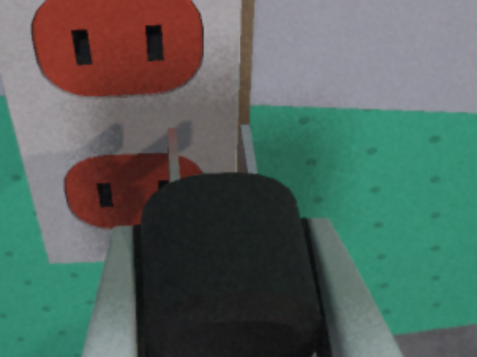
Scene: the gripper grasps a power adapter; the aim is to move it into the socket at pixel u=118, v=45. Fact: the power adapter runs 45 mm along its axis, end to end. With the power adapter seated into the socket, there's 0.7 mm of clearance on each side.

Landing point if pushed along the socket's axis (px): (204, 98)
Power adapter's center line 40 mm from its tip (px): (230, 331)

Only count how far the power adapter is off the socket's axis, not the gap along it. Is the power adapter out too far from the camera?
Yes
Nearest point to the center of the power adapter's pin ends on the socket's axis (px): (116, 84)

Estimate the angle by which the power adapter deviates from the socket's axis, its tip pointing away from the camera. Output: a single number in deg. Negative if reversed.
0
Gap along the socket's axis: 10.5 mm
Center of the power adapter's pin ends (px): (207, 137)

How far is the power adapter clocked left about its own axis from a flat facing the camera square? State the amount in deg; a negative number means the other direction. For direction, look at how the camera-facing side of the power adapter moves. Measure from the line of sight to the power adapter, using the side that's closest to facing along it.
-7

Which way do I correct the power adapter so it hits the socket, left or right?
left

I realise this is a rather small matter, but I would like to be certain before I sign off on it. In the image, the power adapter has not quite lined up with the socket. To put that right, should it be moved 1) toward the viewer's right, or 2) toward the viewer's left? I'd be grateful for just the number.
2
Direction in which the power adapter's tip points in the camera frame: [-0.02, -0.76, 0.65]
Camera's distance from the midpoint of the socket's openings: 14.1 cm
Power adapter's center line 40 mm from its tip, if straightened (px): (220, 331)

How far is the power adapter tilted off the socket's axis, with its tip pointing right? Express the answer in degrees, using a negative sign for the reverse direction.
-2

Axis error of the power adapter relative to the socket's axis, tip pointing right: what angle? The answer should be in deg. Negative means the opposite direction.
-2
